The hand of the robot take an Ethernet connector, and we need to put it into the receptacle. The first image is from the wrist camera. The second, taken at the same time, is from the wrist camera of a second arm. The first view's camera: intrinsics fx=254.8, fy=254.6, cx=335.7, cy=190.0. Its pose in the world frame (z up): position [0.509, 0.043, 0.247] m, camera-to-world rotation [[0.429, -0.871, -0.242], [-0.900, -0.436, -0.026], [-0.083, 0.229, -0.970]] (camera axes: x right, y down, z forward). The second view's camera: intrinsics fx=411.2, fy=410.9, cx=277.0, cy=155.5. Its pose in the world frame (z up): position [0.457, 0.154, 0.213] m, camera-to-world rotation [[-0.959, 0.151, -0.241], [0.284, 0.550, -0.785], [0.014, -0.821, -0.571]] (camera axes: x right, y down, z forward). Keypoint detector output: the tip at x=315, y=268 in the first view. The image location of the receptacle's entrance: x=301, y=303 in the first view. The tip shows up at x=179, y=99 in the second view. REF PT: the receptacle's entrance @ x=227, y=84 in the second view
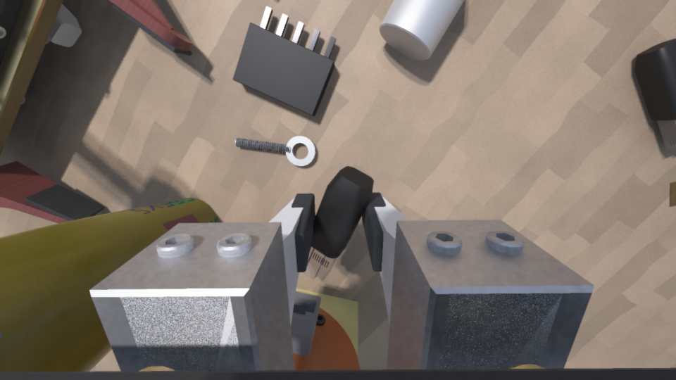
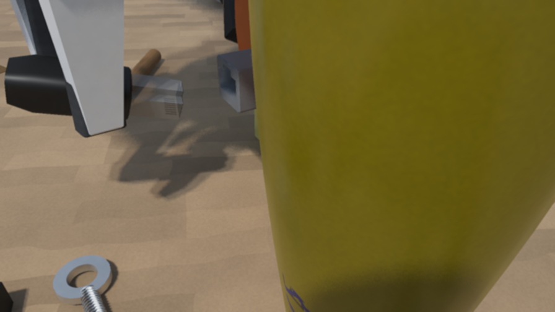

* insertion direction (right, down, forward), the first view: [-0.19, 0.95, 0.24]
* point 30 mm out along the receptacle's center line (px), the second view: x=134, y=105
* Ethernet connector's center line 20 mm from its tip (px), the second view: x=111, y=92
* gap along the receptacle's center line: 16 mm
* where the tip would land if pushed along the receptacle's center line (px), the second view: x=224, y=88
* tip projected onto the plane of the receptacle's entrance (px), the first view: x=308, y=300
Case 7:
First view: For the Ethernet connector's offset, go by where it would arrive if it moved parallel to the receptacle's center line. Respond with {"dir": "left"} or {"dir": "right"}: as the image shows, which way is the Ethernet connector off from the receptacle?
{"dir": "right"}
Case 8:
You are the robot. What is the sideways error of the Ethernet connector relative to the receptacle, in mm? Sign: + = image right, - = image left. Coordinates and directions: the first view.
+3 mm
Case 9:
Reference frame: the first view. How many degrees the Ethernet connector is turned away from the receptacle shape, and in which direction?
18° clockwise
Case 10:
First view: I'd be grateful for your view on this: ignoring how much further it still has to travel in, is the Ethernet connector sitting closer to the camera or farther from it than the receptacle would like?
farther
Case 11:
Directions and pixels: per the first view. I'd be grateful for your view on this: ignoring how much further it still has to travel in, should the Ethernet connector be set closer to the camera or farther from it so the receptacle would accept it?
closer
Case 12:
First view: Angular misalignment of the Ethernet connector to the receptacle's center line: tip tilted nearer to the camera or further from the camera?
further
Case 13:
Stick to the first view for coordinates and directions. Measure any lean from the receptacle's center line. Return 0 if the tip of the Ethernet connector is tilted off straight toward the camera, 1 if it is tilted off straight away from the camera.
1
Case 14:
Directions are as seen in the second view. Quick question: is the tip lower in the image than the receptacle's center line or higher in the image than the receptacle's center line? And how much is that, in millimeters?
1 mm lower
